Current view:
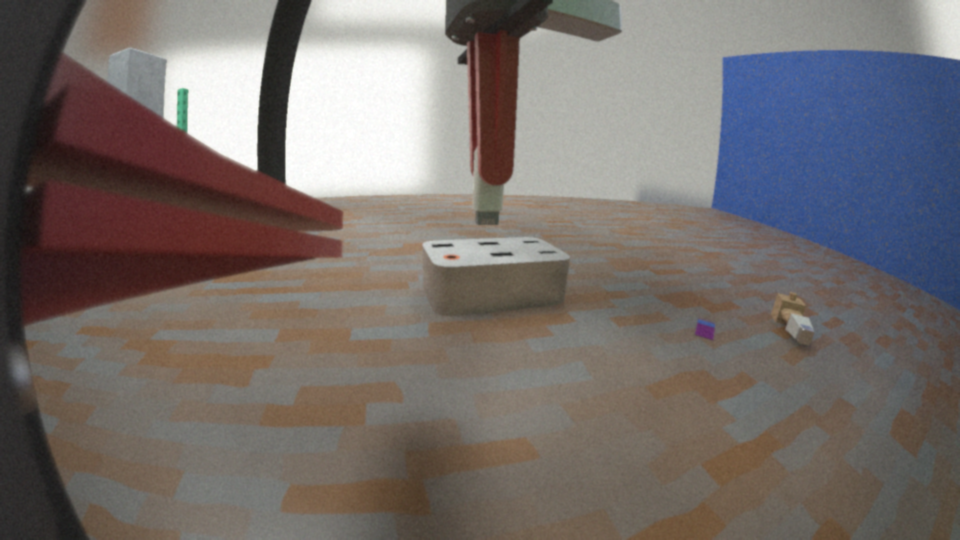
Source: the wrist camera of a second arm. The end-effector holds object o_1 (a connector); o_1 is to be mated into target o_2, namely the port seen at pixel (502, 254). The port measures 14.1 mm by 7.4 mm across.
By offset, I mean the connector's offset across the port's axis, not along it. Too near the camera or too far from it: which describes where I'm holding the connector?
Too far from it.

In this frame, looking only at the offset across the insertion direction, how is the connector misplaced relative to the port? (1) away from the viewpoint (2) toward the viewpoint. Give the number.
1

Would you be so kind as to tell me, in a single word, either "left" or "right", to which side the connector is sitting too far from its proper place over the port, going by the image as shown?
left

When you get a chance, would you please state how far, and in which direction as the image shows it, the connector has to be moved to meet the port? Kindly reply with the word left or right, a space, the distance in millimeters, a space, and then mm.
right 10.7 mm
